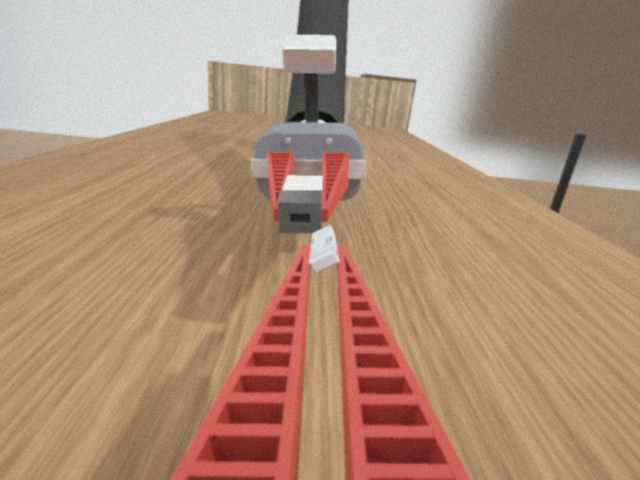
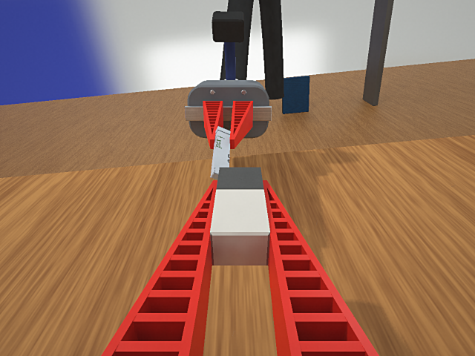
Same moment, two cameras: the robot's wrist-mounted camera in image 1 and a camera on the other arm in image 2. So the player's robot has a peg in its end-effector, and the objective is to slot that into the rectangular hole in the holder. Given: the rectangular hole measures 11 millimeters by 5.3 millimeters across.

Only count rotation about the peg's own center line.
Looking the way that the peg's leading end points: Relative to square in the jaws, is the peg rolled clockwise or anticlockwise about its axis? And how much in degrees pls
Anticlockwise, 26°

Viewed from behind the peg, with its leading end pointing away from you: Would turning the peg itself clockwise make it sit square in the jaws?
Yes

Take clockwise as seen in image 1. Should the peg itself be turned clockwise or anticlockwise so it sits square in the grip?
Clockwise
